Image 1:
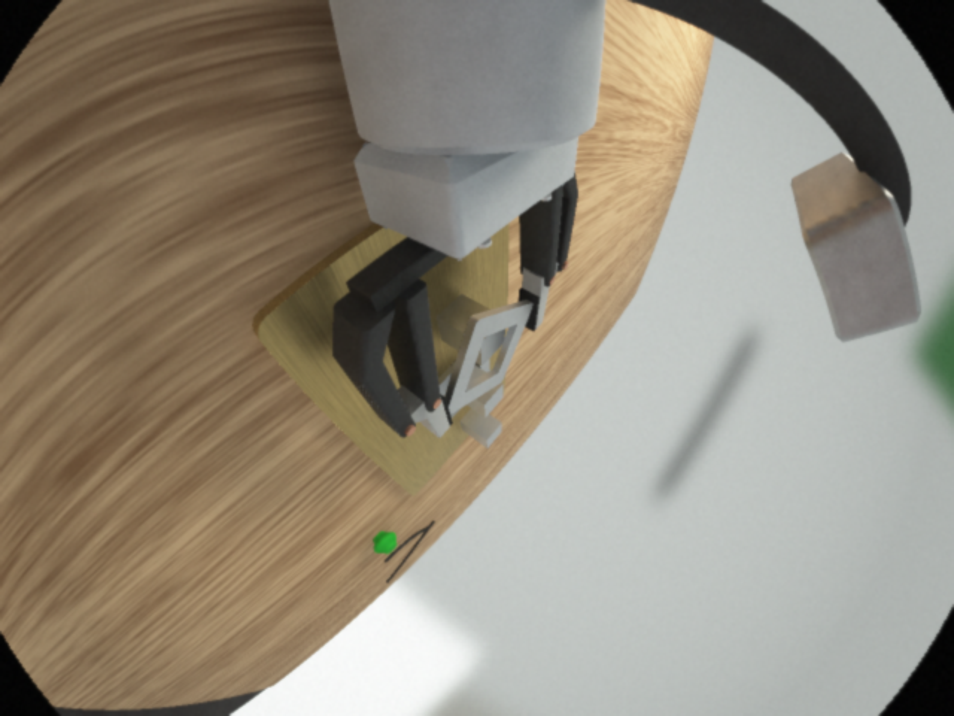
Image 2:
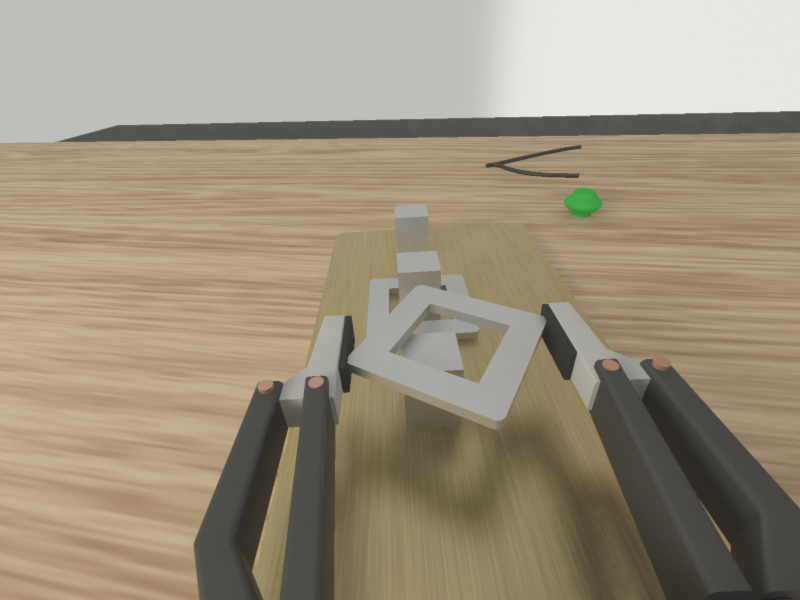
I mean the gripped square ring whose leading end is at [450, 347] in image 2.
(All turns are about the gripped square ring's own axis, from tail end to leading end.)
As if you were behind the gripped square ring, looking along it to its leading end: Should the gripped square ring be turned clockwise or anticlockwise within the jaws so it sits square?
Anticlockwise
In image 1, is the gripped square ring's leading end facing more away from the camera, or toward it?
Away
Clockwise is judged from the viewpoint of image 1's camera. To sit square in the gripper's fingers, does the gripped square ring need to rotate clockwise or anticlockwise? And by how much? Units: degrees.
Anticlockwise, 31°
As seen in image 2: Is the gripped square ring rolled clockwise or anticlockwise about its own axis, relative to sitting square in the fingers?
Clockwise
